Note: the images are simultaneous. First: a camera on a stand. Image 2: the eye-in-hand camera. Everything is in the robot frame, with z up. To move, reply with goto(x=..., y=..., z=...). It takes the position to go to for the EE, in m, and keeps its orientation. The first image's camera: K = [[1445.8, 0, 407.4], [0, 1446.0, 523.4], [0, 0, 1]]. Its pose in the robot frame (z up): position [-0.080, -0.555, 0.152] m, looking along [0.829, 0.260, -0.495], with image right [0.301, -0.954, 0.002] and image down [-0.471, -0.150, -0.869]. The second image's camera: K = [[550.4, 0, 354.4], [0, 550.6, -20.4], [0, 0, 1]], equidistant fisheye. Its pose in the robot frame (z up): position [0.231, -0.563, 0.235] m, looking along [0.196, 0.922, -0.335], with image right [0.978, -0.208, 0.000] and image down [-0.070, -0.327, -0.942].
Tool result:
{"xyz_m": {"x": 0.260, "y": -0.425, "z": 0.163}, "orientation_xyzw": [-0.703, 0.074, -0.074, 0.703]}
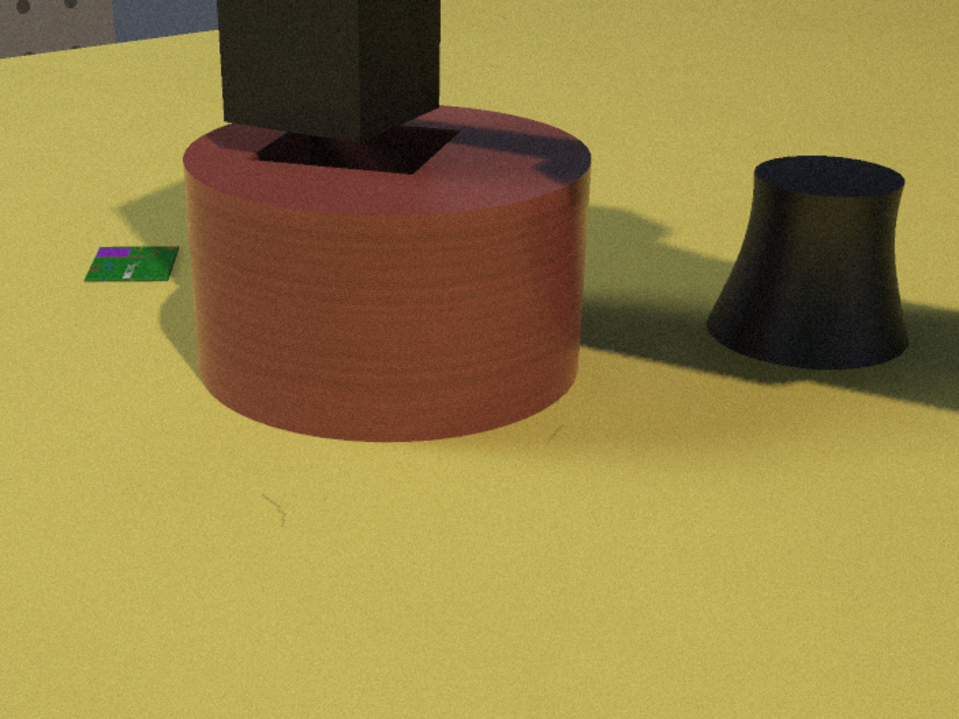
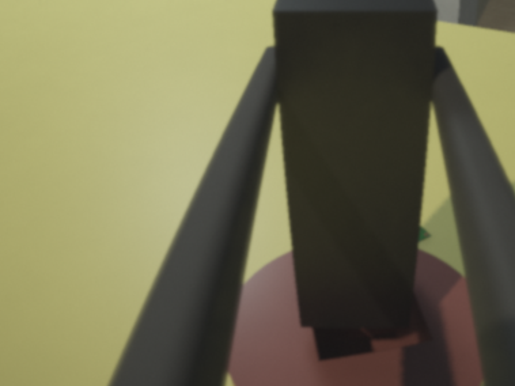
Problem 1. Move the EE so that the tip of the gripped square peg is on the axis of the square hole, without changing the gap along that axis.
goto(x=0.262, y=-0.430, z=0.163)
